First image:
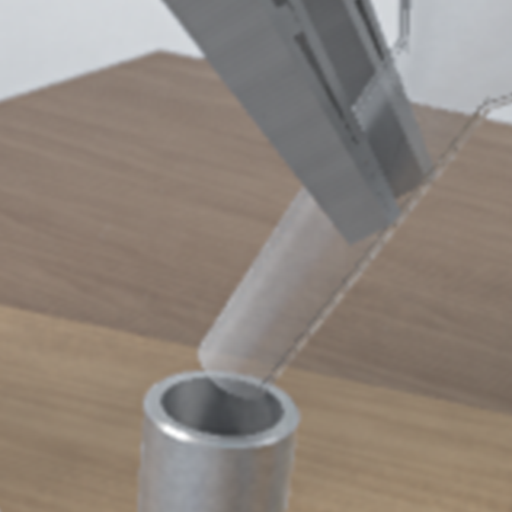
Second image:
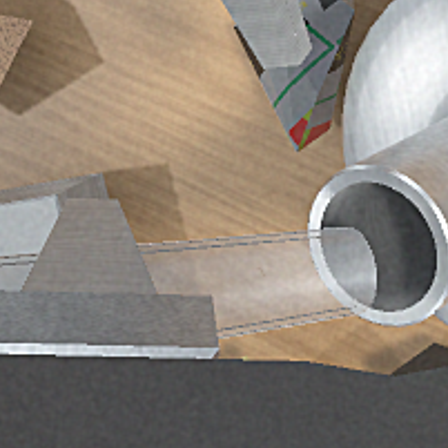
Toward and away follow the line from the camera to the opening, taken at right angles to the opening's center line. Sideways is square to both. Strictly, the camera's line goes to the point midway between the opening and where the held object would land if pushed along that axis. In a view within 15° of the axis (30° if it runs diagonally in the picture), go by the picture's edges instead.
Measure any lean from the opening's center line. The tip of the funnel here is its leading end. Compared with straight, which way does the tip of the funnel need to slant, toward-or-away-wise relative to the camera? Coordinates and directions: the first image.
Toward the camera
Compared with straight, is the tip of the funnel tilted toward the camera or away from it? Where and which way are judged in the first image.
The tip is tilted 12° away from the camera.
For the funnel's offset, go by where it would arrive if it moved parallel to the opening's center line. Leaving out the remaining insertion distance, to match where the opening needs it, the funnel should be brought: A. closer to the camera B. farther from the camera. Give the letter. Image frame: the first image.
A
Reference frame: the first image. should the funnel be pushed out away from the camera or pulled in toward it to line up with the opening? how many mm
pulled in toward the camera, 1.3 mm
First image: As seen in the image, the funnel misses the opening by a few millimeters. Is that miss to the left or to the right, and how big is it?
To the right, 0.9 mm
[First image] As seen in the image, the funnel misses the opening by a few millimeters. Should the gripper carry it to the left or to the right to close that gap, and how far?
To the left, 0.9 mm
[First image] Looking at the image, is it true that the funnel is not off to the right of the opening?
No
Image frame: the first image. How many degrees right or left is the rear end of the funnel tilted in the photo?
24° right.
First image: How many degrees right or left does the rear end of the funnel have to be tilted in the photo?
24° left.
